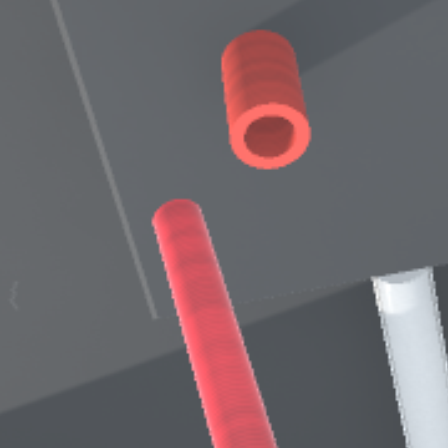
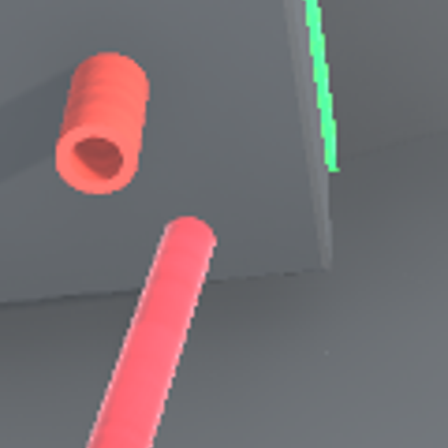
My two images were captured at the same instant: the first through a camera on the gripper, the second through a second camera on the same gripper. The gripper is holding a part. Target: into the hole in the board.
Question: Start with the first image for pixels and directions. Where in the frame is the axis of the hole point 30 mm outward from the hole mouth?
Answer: (306, 362)
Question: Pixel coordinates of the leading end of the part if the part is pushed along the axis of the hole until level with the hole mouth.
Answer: (173, 140)
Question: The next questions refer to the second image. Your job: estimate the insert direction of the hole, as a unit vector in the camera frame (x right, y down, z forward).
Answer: [0.15, -0.63, 0.76]
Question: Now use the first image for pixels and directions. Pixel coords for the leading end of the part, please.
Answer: (177, 218)
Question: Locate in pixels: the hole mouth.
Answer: (270, 136)
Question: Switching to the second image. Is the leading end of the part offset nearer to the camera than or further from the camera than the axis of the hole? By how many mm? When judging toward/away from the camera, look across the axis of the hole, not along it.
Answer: 1.0 mm nearer
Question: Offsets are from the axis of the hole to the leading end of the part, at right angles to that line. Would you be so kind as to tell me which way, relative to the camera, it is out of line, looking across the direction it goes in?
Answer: Toward the camera
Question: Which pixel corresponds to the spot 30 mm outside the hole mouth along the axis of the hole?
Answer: (56, 371)
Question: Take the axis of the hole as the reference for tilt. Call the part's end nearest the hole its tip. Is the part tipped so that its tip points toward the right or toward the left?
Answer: Its tip points toward the right.
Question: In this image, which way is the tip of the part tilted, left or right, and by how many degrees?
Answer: Right, 8 degrees
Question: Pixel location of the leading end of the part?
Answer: (189, 238)
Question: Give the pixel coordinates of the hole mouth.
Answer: (96, 159)
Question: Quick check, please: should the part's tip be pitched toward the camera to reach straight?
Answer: No
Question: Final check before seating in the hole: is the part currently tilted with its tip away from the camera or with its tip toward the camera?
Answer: It is tilted with its tip 2° toward the camera.
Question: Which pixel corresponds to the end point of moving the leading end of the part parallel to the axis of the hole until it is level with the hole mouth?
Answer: (196, 163)
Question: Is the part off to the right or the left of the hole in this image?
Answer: The right
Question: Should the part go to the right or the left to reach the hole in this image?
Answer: The left
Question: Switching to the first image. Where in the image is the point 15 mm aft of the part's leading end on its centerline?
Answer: (211, 334)
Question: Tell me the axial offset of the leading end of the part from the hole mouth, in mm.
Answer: 11.7
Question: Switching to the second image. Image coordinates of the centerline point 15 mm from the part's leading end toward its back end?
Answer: (151, 350)
